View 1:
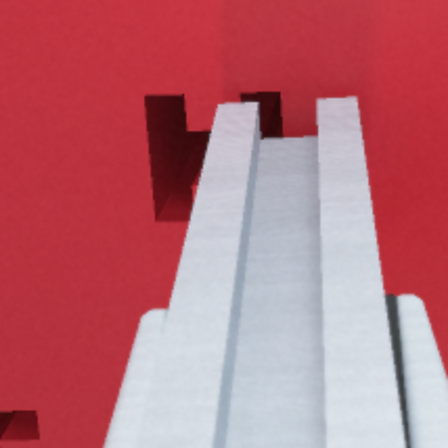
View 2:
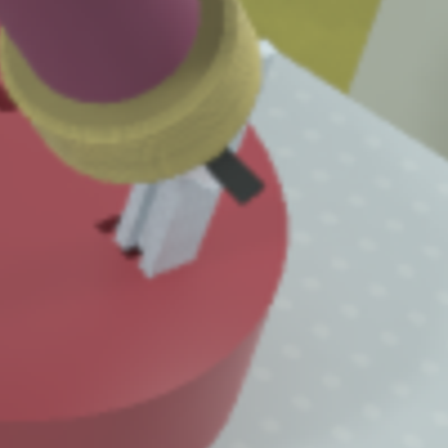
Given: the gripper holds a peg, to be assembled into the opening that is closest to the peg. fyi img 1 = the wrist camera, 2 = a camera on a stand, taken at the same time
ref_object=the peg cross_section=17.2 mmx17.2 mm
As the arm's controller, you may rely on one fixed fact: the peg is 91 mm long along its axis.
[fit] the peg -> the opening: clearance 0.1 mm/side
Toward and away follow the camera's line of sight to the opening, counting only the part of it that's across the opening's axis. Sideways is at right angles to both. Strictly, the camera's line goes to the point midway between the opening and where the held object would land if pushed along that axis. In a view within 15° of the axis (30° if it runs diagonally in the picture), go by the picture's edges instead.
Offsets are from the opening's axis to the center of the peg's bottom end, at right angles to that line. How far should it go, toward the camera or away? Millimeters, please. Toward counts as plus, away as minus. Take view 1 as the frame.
-3.4 mm
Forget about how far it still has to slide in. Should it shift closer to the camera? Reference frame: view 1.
No
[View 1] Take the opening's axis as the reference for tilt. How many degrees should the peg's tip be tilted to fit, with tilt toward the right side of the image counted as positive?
5°
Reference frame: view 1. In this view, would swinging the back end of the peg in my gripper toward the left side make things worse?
No
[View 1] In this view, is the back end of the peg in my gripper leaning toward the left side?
No
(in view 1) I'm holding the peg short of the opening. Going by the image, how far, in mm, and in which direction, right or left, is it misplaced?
9.2 mm, right
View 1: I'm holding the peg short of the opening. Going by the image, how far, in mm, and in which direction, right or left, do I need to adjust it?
9.2 mm, left
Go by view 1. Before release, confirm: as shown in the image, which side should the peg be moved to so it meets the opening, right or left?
Left
